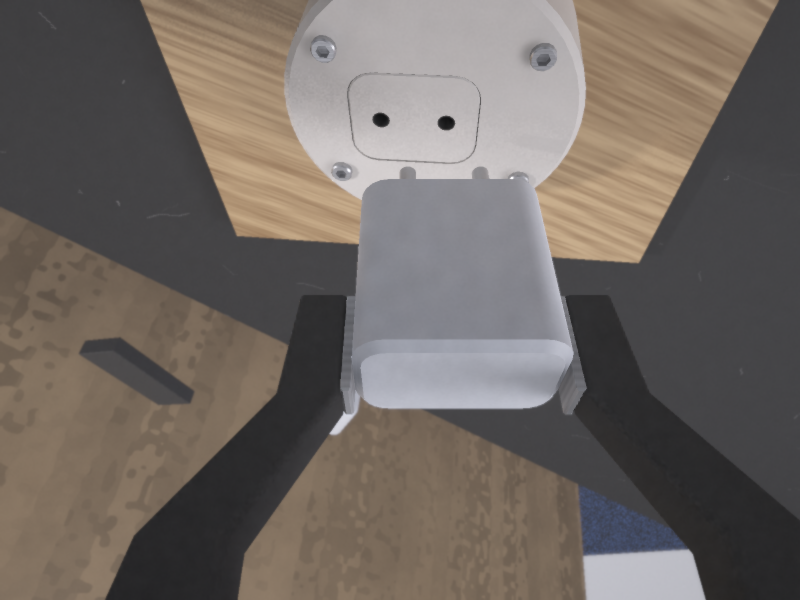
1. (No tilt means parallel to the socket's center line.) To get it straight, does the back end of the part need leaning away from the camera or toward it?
Away from the camera

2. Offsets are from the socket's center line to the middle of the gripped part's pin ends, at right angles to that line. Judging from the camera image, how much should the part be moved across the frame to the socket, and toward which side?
10 mm toward the left

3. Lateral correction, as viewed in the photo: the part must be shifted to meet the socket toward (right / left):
Left

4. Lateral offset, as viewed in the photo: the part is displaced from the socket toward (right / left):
Right

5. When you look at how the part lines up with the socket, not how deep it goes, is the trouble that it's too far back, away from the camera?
No

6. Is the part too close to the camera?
Yes.

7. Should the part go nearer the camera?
No

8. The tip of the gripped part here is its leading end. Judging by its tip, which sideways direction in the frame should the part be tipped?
Right

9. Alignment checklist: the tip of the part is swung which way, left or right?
left
